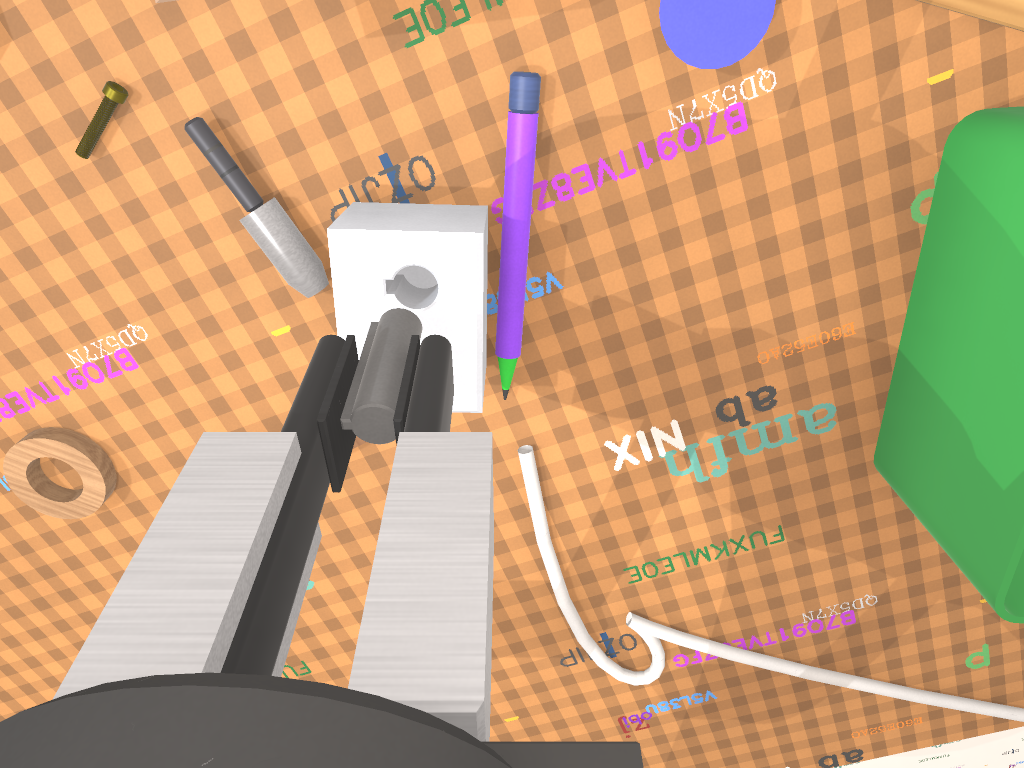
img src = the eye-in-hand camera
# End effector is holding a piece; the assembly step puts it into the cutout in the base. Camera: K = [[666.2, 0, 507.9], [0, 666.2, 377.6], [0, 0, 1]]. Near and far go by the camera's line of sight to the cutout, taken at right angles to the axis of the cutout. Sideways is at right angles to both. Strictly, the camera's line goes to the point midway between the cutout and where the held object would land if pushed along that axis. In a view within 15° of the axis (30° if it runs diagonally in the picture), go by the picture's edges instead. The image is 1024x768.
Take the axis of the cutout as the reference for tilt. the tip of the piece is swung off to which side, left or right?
left
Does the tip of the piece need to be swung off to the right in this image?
Yes.
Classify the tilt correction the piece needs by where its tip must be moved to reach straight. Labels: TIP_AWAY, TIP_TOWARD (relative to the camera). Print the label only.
TIP_AWAY
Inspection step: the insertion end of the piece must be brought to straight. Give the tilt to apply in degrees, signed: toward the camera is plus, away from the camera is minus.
-8°
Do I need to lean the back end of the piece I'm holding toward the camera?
Yes.
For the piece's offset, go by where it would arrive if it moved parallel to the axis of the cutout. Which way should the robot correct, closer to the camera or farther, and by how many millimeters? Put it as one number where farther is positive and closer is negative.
-7 mm
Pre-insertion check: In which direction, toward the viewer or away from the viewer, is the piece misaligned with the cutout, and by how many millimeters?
Away from the viewer, 7 mm
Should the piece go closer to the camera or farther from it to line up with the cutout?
Closer
